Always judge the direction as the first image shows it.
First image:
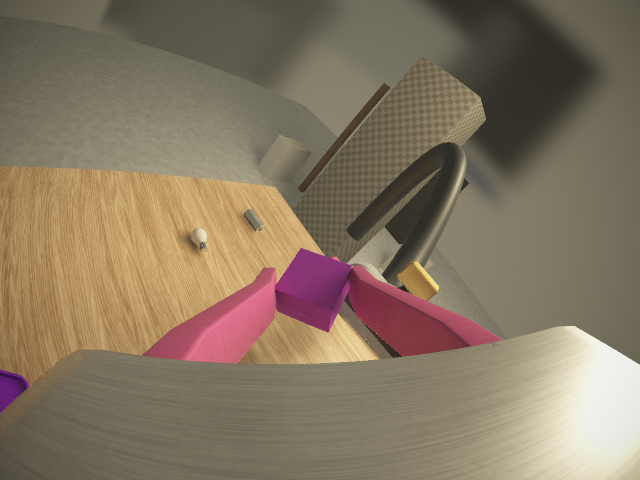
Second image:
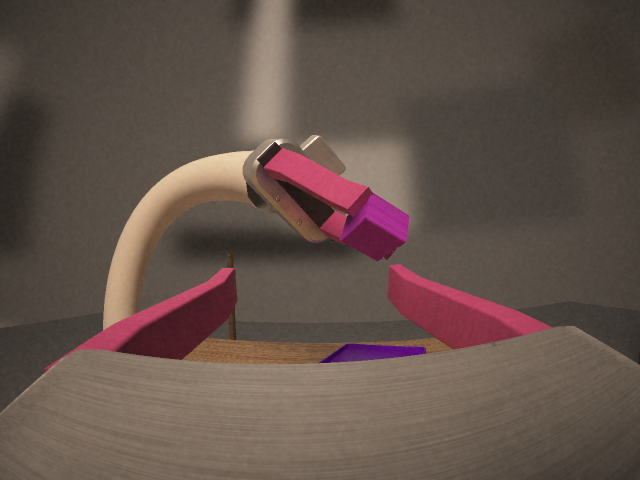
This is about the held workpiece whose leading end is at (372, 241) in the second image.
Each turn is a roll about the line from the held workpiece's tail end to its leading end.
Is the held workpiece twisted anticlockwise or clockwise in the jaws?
clockwise
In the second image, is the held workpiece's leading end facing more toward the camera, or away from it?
toward
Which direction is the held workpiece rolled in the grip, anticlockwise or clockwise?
clockwise
